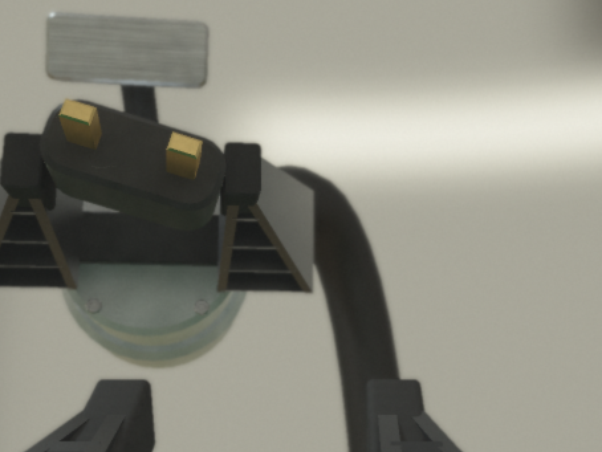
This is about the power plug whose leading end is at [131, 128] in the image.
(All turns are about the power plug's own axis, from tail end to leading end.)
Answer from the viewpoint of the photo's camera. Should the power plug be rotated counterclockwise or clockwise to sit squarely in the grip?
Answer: Counterclockwise

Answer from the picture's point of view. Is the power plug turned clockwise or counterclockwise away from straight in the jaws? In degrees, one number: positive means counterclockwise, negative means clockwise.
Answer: -15

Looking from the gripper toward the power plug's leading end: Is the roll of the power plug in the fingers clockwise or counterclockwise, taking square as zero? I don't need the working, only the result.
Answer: Counterclockwise

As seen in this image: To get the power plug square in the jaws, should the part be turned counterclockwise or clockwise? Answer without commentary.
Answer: Counterclockwise

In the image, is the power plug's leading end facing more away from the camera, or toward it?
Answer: Toward
